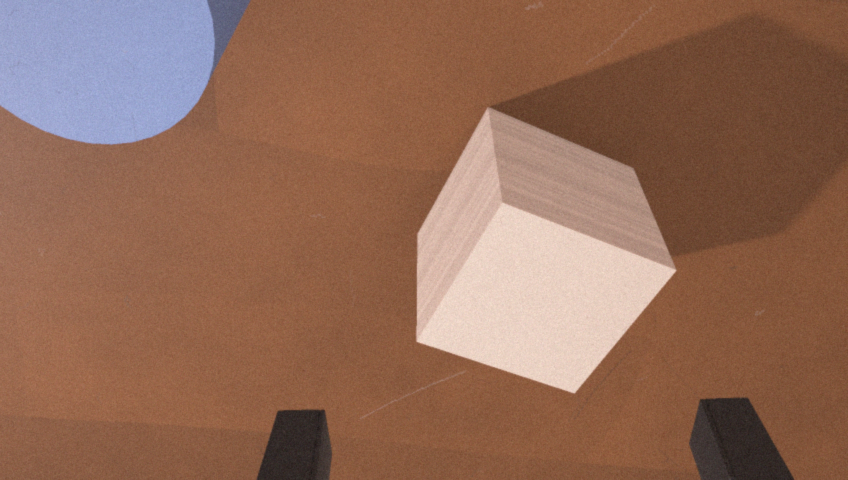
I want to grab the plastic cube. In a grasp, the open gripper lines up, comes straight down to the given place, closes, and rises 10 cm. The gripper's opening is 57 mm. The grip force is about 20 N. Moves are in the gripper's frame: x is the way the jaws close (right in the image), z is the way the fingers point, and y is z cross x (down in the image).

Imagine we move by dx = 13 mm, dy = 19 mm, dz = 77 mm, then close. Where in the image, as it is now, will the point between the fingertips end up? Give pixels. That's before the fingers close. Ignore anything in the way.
(530, 231)

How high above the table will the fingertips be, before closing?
14 mm

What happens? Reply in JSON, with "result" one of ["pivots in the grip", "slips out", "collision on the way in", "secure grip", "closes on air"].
{"result": "secure grip"}
